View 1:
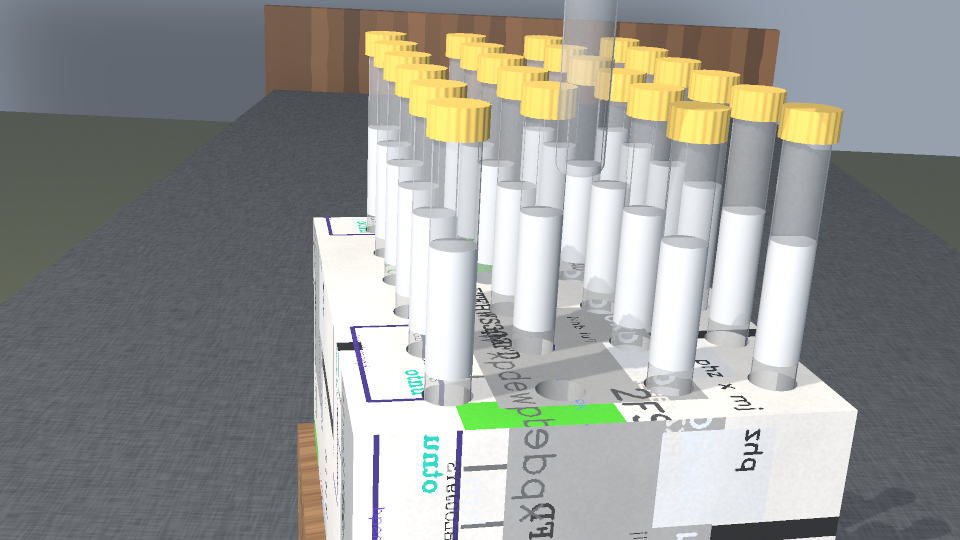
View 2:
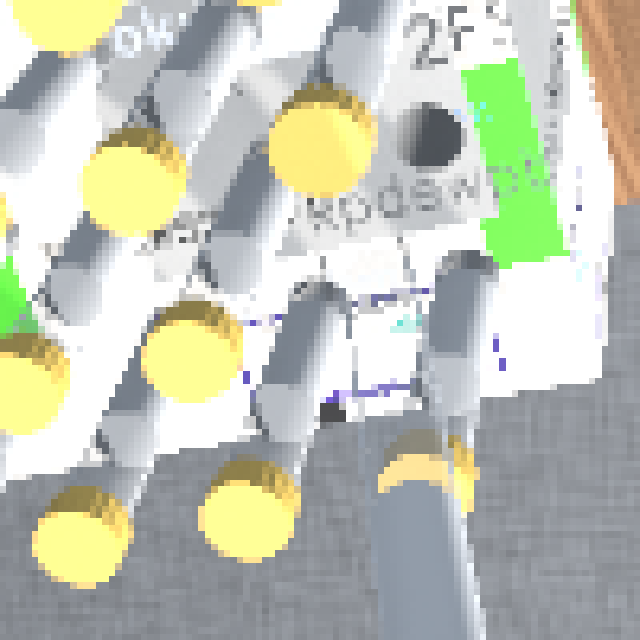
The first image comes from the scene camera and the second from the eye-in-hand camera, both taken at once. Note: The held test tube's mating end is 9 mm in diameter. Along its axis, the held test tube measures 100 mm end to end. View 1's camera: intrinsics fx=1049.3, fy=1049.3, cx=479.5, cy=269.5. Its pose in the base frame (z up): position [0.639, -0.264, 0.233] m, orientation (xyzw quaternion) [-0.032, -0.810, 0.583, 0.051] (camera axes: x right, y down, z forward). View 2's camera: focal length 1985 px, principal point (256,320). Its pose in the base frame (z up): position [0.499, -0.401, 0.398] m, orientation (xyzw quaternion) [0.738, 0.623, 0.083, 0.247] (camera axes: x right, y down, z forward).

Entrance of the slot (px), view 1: (560,390)
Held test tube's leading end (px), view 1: (579,168)
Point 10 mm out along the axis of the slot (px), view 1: (564,342)
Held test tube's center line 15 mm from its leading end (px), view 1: (585,89)
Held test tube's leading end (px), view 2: (378,279)
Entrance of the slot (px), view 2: (427,137)
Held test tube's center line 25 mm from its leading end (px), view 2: (395,388)
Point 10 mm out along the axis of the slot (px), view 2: (419,166)
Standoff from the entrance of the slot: 43.9 mm
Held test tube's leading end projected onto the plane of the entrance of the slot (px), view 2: (420,134)
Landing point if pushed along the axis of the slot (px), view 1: (562,388)
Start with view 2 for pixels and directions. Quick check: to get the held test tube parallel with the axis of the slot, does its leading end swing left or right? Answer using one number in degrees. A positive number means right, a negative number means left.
11
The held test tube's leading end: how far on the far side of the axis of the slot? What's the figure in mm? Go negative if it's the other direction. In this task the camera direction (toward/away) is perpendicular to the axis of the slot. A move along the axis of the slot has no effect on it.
-0.1
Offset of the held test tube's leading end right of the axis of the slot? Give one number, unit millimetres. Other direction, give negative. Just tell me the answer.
-1.0
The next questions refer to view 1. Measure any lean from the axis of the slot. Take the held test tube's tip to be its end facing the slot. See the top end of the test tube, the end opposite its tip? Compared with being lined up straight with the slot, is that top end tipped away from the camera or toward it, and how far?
Toward the camera, 12 degrees.
